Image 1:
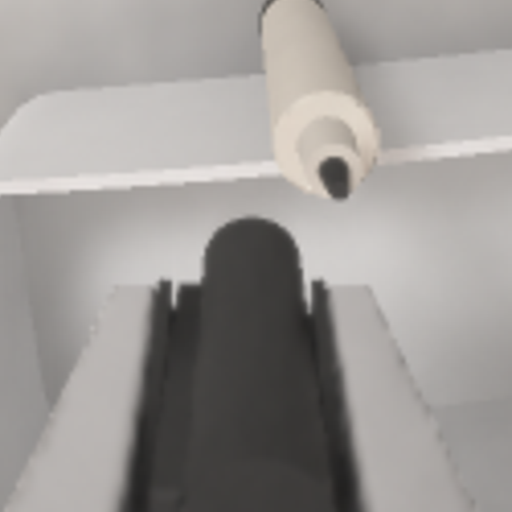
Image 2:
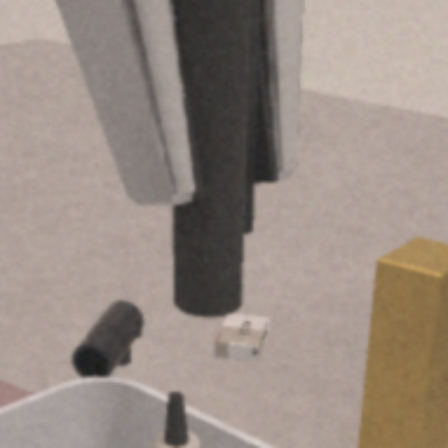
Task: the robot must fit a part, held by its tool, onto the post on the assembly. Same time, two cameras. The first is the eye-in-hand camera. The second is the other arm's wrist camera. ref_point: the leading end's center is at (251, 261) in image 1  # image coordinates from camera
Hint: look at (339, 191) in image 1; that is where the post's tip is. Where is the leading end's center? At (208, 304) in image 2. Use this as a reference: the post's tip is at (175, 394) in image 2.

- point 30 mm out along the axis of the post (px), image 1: (364, 286)
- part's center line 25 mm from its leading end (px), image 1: (254, 359)
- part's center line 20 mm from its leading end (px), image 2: (208, 177)
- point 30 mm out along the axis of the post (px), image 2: (172, 204)
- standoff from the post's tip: 10.8 mm
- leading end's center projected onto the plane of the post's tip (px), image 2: (207, 365)
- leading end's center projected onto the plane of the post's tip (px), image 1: (251, 229)
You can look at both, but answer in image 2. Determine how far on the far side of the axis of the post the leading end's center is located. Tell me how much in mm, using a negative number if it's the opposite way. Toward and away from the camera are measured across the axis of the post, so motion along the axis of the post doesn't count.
10.5
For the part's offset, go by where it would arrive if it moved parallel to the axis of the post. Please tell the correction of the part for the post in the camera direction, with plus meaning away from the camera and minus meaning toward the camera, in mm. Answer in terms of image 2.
-10.5 mm
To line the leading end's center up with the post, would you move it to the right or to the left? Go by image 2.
left
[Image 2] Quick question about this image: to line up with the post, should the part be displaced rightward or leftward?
It should be displaced leftward.
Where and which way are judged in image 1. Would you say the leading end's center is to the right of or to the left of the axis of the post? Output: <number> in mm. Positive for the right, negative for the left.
-11.3
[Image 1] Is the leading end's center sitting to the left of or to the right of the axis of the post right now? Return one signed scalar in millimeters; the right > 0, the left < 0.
-11.3
